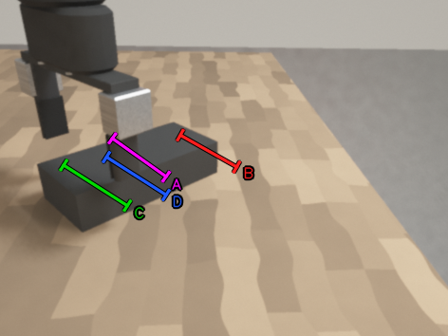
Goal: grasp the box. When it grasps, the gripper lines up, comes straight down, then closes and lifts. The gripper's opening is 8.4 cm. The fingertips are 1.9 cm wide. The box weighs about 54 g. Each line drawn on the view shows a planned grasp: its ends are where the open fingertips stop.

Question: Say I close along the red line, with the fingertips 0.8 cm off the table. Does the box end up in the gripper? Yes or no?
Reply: No
